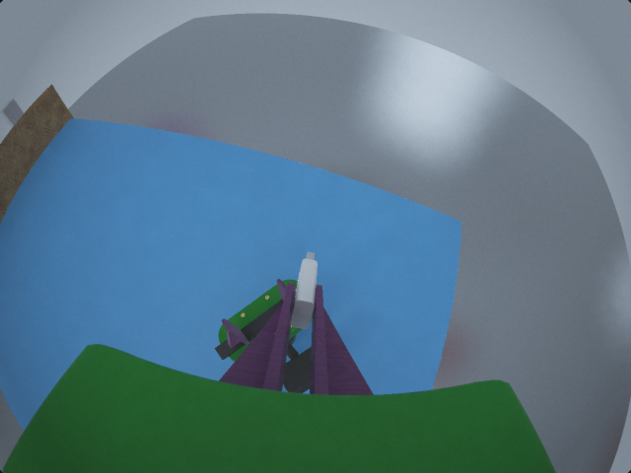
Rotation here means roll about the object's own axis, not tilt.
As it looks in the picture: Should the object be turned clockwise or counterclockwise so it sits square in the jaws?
Counterclockwise

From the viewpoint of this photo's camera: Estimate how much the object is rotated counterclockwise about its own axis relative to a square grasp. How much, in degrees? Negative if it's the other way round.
-7

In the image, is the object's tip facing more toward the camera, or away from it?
Away
